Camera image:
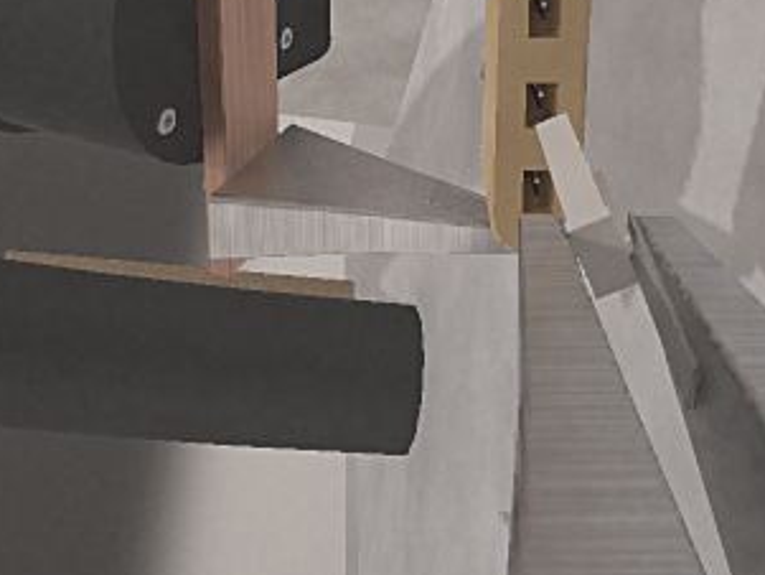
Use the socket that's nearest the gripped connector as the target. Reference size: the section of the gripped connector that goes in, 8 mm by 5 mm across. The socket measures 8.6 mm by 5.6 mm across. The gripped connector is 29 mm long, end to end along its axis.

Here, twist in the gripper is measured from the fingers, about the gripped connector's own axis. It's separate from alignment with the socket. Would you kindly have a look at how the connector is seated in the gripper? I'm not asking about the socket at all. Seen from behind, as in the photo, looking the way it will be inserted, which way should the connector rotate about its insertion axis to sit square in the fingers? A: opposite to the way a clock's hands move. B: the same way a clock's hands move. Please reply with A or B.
B
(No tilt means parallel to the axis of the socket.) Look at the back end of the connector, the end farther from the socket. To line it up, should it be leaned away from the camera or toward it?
Away
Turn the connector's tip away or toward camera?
toward
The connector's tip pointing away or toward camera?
away
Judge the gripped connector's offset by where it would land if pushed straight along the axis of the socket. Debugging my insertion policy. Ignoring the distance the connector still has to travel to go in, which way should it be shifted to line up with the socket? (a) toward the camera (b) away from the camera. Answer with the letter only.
b
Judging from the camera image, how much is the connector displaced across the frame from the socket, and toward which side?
1.0 mm toward the right
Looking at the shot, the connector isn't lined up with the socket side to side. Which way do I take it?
Left
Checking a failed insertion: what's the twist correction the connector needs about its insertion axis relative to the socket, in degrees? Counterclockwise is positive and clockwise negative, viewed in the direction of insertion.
-24°
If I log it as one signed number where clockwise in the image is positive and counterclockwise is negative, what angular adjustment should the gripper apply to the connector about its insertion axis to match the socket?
24°
